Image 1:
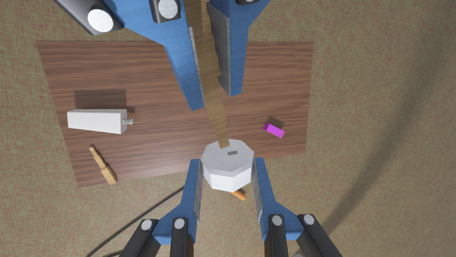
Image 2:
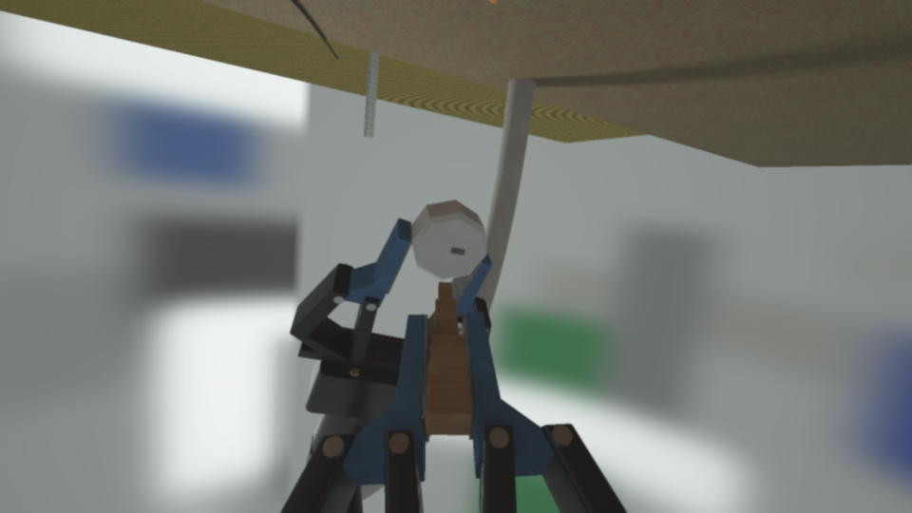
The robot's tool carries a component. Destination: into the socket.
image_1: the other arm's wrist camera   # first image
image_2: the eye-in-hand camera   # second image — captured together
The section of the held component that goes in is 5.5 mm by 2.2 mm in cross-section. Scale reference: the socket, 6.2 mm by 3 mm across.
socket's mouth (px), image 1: (232, 152)
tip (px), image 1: (224, 146)
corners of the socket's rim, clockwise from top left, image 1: (227, 151), (236, 150), (237, 153), (227, 154)
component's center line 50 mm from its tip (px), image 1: (201, 51)
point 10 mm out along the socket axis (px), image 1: (232, 140)
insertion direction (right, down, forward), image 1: [0.02, 0.81, 0.59]
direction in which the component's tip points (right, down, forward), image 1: [0.18, 0.83, 0.53]
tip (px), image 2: (444, 284)
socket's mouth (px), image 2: (458, 251)
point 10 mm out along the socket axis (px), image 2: (461, 263)
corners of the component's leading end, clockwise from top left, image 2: (439, 281), (450, 282), (450, 286), (438, 285)
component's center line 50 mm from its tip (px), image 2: (447, 366)
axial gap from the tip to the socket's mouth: 14.1 mm
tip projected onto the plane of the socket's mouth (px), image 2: (440, 265)
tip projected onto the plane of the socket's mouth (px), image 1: (225, 164)

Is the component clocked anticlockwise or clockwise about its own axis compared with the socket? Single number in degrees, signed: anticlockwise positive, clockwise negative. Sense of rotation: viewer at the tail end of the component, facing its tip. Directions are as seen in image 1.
10

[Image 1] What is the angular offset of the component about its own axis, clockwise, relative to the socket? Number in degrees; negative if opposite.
-10

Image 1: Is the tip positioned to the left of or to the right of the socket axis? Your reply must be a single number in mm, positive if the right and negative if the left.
-4.4

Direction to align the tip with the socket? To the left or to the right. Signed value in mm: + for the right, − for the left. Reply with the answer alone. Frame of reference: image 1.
4.4

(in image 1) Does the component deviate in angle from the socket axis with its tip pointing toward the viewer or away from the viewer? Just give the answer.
toward

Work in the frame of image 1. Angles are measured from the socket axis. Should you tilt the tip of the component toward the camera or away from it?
away

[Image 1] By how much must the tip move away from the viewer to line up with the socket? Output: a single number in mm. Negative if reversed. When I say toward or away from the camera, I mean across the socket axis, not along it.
9.4

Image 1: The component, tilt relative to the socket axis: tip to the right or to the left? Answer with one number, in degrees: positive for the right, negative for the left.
9

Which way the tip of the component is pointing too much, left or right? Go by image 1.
It points too much to the right.

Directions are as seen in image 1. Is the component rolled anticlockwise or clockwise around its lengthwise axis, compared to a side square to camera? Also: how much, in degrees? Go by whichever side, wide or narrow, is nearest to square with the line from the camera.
Unclear from this view: probably between 14° clockwise and 25° anticlockwise. I'd look again from closer, or from another side.
